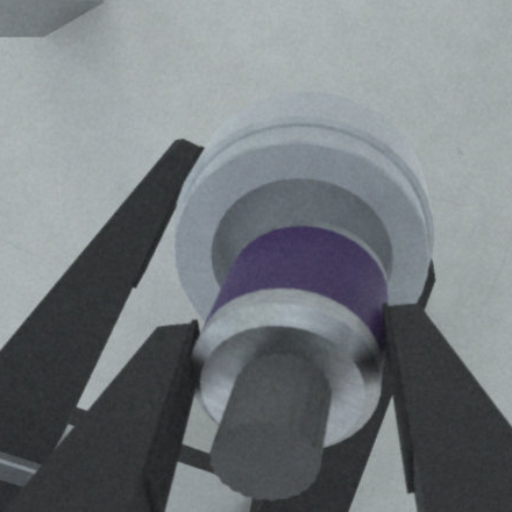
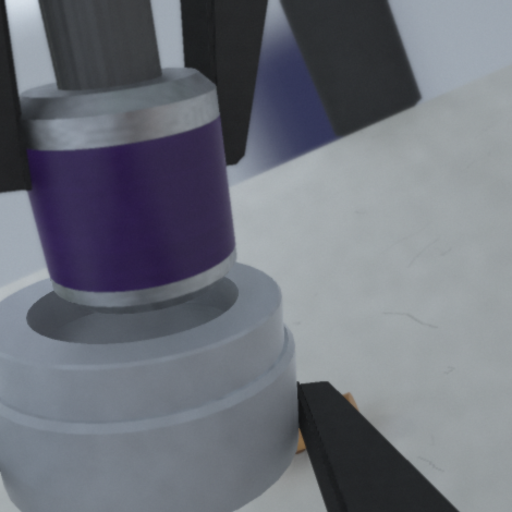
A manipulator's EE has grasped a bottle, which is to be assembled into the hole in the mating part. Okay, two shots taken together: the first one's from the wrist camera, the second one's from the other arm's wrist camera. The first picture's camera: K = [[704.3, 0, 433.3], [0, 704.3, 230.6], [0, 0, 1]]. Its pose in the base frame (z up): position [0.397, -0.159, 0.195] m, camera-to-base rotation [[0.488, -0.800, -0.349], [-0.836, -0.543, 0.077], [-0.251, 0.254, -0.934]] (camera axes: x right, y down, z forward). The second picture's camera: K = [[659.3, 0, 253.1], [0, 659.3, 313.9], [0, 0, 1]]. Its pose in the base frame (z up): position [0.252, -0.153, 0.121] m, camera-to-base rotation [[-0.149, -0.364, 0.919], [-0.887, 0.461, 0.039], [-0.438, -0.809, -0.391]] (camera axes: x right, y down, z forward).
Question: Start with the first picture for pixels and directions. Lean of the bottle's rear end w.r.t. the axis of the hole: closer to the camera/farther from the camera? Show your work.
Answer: If it were straight, the bottle would be seen about 31° from end-on
It's seen about 34° from end-on
Its rear end leans 34 - 31 = 3° farther from the camera, so its leading end points closer to the camera
So: farther
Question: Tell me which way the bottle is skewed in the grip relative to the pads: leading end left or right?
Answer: right
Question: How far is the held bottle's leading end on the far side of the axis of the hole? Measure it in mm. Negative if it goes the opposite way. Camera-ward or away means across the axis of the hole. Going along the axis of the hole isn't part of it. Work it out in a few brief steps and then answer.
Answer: The first picture: leading end at (311, 283), hole at (303, 261)
The second picture: leading end at (148, 279), hole at (134, 299)
Let g be the gap along the axis, d the offset away from the first picture's camera, and s the offset to the right in the first picture
s ≈ 1.8 mm
In the first picture it looks 3.3 mm out along the axis: 0.49 g + 0.87 d - 0.01 s = 3.3
In the second picture it looks 2.6 mm out along the axis: 0.94 g - 0.33 d + 0.08 s = 2.6
Solving: g = 3.3 mm, d = 2.0 mm
So: 2.0
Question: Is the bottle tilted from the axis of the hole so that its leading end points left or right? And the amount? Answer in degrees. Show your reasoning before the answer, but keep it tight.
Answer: Leading end at (311, 283)
30 mm back along its center line: (278, 411)
If it were straight, that would be at (296, 404)
The difference has a component of 16.8 px left
At about 8.08 px/mm, that's 16.8 / 8.08 = 2.1 mm
Its rear end leans asin(2.1 / 30) = 4° that way, so its leading end points right
So: right, 4°
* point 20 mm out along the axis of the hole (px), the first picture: (292, 330)
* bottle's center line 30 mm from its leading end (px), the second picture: (104, 48)
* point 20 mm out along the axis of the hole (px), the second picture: (114, 157)
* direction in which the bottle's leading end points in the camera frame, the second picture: [0.10, 0.89, 0.44]
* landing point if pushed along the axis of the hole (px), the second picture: (151, 301)
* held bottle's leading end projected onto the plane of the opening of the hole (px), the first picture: (313, 273)
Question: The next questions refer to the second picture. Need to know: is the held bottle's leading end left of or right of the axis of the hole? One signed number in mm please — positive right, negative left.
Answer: 2.3
